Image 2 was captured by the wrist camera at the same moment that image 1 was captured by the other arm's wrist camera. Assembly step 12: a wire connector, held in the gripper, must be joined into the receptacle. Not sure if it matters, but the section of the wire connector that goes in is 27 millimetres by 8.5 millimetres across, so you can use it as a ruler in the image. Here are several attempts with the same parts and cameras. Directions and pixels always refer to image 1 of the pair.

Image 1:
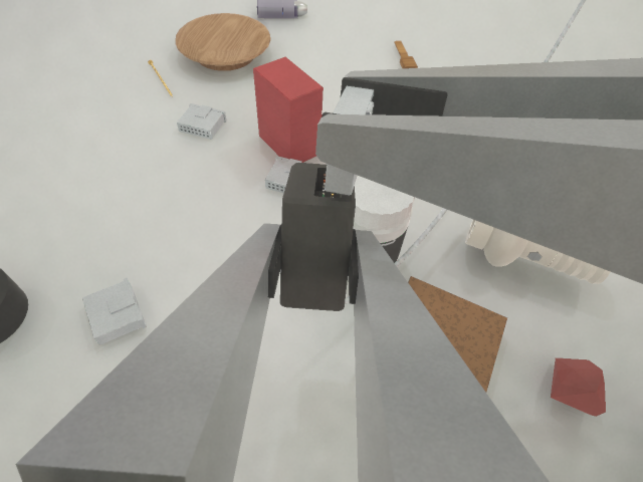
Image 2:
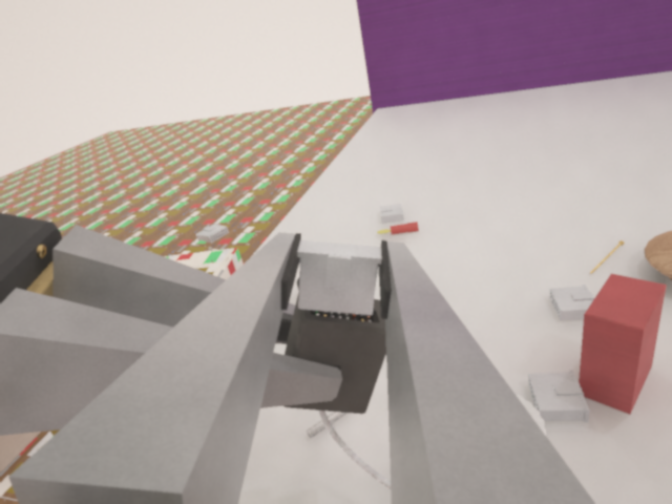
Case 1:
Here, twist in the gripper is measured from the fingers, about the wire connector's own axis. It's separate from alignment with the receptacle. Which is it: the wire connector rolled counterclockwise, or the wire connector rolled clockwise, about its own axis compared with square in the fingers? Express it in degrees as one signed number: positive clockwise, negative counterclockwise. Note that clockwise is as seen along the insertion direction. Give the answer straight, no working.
0
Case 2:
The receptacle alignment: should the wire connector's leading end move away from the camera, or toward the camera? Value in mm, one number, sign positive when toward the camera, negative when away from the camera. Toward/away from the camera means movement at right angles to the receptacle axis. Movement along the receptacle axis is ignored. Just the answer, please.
-5.4
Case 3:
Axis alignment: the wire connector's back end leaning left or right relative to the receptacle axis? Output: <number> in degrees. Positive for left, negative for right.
-1
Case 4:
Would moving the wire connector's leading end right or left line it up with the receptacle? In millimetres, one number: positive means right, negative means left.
-5.3
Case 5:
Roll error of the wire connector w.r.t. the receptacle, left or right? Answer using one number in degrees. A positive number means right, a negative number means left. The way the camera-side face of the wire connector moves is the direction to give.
-10
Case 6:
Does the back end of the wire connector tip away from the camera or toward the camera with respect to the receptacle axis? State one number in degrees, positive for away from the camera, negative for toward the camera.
-9

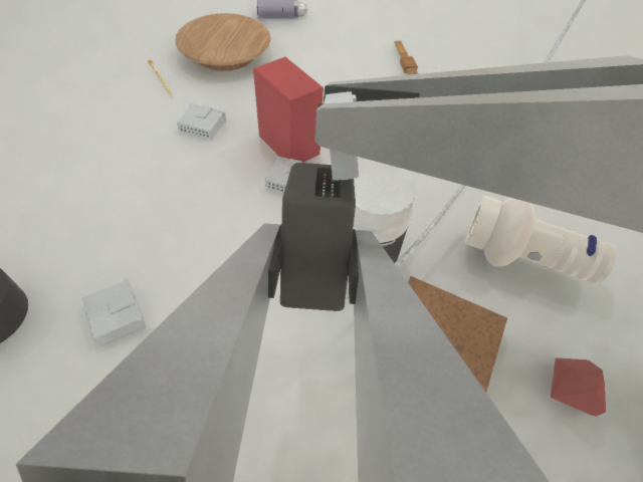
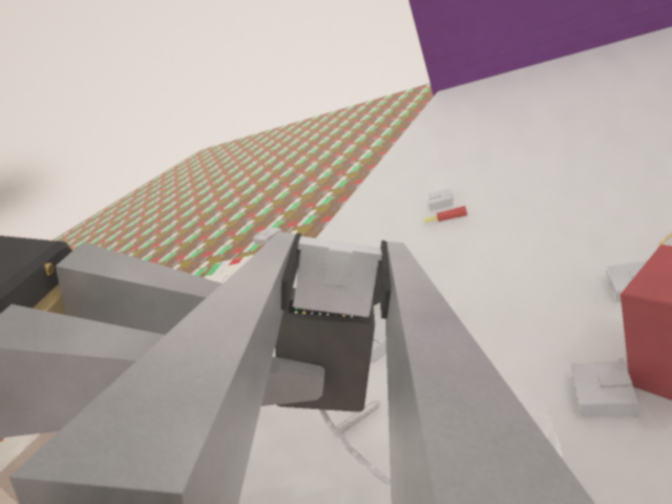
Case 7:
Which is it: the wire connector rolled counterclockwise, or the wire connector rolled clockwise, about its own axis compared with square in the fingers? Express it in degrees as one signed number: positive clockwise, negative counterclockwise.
-2
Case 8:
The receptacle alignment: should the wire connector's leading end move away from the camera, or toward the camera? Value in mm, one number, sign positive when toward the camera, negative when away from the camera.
2.7
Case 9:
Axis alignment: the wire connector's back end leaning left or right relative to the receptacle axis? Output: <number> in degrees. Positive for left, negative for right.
11
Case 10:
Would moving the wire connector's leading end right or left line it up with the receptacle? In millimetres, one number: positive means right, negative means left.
-5.4
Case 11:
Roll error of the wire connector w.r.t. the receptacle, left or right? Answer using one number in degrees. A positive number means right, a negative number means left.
0
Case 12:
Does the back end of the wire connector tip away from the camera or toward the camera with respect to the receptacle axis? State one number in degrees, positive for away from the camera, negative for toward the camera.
4

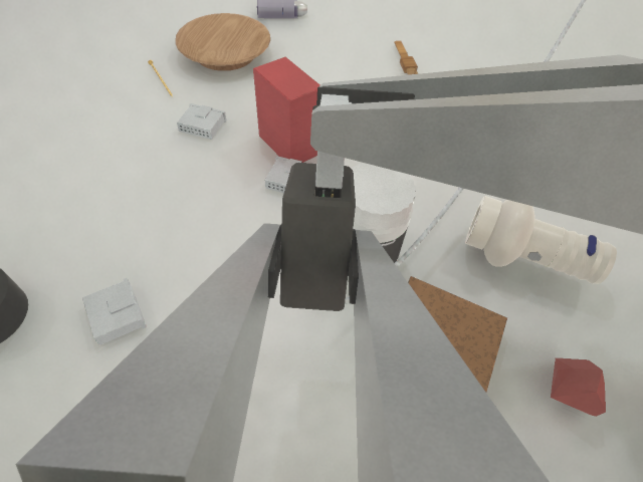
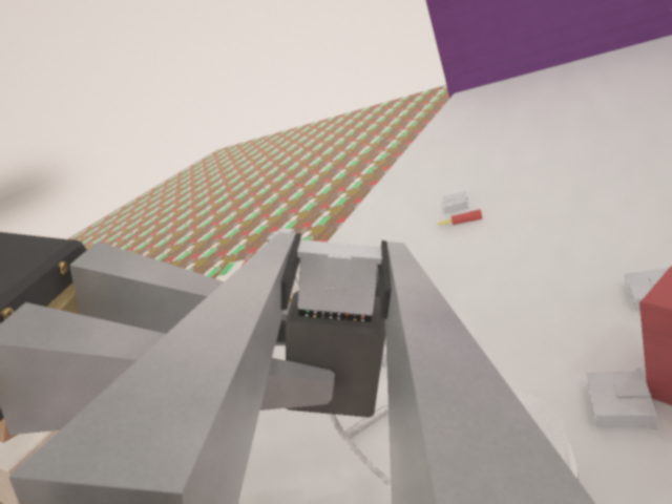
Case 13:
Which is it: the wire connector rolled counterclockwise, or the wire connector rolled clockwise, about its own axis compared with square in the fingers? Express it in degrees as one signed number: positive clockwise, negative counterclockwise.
0
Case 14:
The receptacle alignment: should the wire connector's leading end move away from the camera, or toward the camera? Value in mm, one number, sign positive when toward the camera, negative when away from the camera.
0.0
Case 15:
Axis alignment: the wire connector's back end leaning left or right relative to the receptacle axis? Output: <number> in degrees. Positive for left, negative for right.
0
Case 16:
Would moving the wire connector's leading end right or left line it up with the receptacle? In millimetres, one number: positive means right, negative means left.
0.0
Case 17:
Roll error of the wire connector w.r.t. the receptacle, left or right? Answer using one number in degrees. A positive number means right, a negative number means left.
0
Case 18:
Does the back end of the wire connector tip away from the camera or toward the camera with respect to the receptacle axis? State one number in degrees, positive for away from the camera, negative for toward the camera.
0

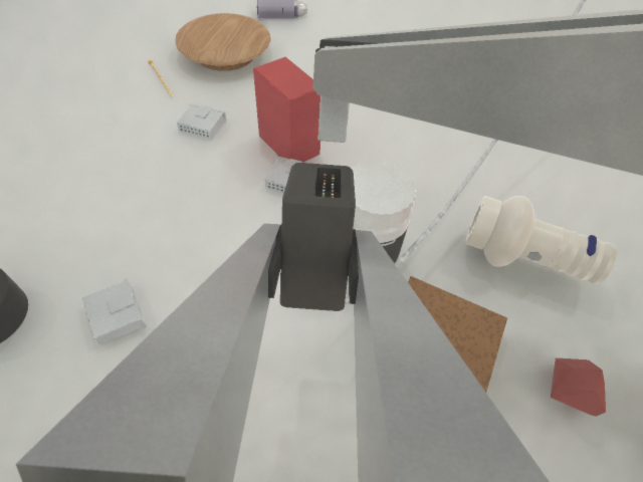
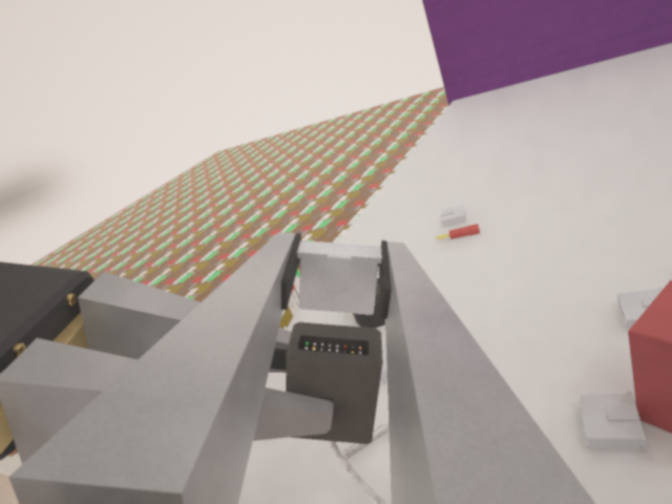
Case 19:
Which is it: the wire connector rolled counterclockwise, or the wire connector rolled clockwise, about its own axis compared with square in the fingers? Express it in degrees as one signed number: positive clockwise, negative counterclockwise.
0
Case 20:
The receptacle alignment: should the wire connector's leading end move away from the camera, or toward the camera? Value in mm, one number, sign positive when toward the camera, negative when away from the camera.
0.0
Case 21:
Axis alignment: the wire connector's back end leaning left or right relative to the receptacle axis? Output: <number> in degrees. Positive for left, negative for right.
0
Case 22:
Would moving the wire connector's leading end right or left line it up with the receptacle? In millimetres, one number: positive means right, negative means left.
0.1
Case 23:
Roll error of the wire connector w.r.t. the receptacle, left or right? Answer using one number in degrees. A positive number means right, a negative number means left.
0
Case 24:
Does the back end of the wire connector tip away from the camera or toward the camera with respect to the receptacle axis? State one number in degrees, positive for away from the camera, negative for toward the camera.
-1
